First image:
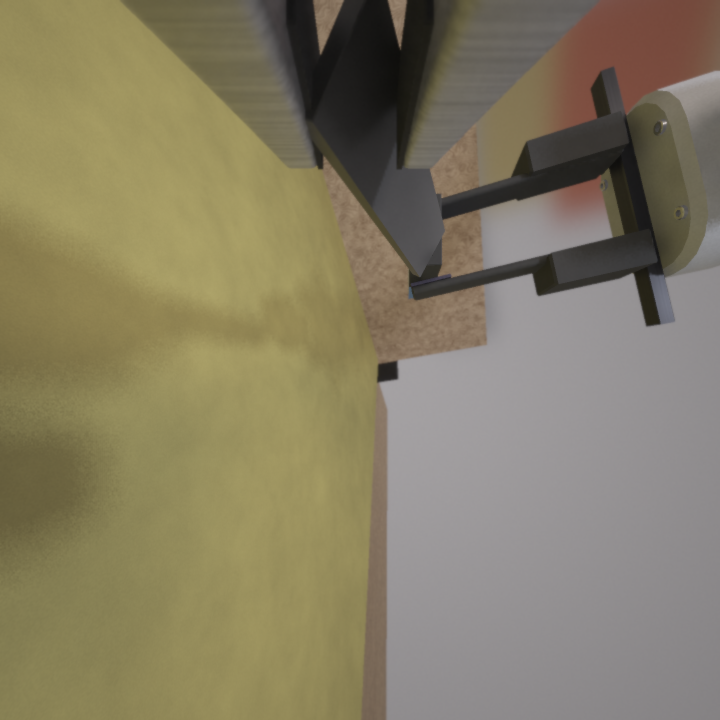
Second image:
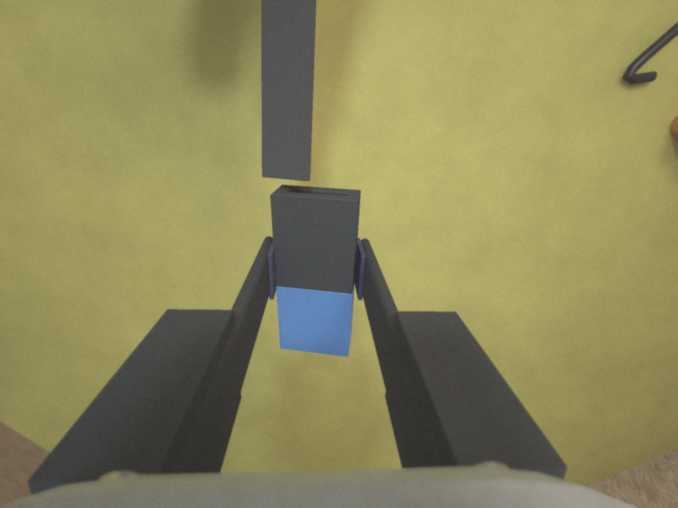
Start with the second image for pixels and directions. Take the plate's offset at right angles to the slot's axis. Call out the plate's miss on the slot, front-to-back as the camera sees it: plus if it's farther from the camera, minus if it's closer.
+1.8 mm
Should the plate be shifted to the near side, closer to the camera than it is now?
Yes
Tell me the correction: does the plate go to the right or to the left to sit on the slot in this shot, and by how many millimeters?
To the right, 11.0 millimeters
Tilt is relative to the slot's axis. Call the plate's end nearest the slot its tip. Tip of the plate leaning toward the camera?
Yes
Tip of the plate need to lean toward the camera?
No
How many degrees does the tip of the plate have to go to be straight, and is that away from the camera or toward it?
12°, away from the camera
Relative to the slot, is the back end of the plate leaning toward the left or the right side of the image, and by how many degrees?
Toward the right side, 3 degrees
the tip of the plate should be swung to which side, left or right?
right
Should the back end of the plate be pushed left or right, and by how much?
Left, 3°
